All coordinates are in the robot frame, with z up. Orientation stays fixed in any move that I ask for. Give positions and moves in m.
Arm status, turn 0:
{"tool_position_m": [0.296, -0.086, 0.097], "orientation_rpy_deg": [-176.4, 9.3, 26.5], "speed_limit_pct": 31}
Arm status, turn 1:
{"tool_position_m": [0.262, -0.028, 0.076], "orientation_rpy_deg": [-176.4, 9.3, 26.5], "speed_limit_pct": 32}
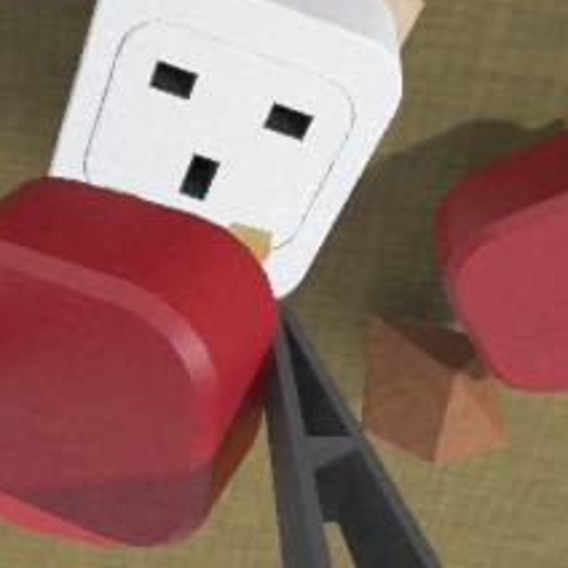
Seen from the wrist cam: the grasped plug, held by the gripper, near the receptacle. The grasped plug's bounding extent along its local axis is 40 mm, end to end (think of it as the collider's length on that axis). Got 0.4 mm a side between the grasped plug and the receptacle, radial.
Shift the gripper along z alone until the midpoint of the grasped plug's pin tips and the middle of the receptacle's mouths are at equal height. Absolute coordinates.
[0.262, -0.028, 0.039]
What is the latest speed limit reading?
32%
